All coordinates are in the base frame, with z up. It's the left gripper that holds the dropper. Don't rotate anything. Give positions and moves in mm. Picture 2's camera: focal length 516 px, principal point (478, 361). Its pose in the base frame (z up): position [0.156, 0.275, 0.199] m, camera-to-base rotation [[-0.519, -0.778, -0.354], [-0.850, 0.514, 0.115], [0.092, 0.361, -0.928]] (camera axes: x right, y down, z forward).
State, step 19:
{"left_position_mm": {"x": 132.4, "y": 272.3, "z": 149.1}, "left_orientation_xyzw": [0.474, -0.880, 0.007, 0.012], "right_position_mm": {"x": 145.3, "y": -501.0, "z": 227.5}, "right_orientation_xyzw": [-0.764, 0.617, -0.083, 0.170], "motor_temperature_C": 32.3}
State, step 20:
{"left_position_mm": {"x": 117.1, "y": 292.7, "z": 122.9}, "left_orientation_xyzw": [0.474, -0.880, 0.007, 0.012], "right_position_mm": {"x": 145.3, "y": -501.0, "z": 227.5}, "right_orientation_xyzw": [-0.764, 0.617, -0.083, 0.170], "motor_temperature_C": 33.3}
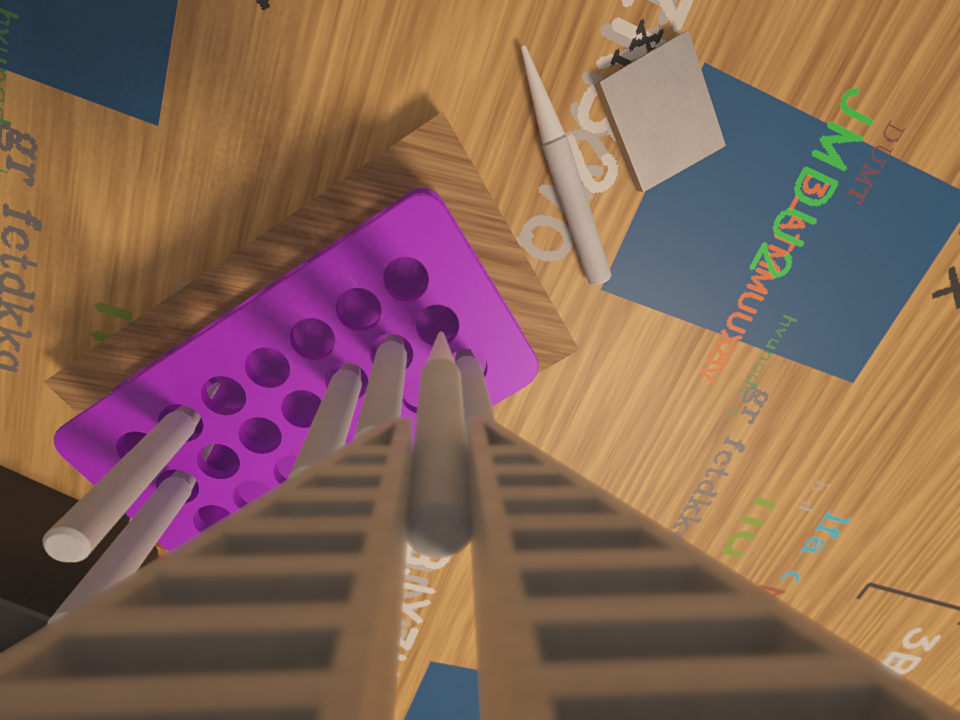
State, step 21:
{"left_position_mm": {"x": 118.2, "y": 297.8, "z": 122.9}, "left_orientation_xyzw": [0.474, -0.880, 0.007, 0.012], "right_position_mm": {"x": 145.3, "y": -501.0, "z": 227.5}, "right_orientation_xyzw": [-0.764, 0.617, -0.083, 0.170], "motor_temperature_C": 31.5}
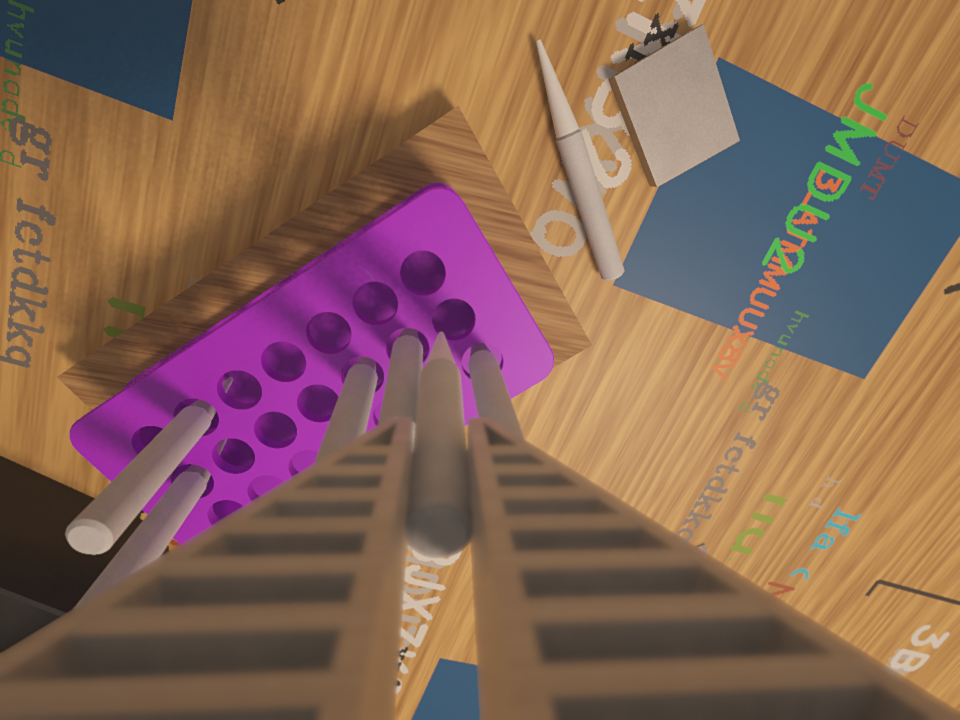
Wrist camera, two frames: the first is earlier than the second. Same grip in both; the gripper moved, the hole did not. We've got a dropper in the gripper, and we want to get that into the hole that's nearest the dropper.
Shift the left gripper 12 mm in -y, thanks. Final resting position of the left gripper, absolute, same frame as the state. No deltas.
{"x": 118.2, "y": 285.8, "z": 122.9}
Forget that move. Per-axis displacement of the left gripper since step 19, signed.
{"x": -14.2, "y": 25.5, "z": -26.2}
